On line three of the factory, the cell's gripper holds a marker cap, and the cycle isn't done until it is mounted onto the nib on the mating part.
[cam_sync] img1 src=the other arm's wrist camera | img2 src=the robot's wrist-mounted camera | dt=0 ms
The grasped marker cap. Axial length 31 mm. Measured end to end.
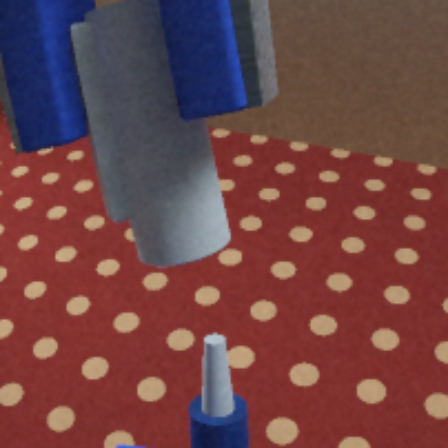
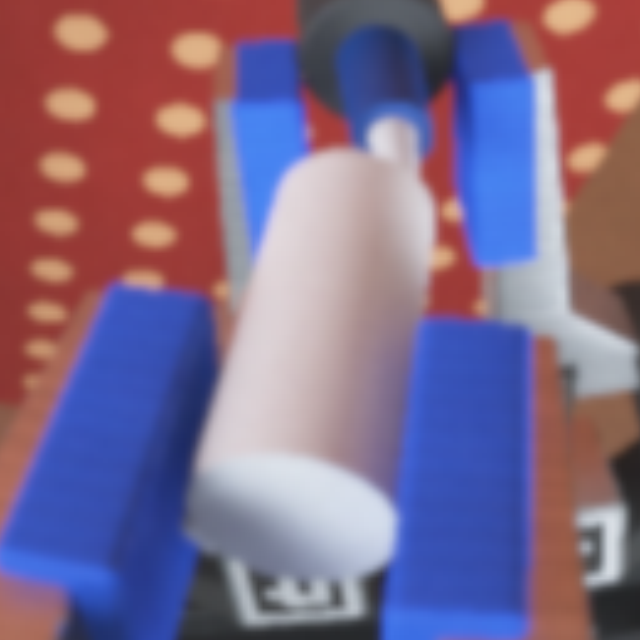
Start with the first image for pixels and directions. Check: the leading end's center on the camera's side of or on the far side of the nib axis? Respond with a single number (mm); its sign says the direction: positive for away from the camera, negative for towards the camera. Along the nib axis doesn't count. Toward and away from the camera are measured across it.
6.7
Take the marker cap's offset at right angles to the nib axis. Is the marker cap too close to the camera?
No.
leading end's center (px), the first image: (185, 248)
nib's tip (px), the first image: (214, 339)
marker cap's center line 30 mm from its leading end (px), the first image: (134, 11)
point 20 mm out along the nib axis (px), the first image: (210, 179)
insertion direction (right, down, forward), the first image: [-0.03, 0.97, 0.25]
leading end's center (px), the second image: (355, 211)
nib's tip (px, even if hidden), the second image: (405, 200)
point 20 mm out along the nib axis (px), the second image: (436, 352)
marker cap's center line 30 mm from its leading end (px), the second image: (293, 513)
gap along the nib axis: 9.5 mm
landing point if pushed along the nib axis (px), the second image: (347, 147)
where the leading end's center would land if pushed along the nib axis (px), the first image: (188, 315)
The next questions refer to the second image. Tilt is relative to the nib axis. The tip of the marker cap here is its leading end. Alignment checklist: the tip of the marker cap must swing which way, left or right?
left
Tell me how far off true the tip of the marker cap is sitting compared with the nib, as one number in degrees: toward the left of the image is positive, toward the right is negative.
-11°
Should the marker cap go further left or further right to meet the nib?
right
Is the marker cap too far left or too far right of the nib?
left
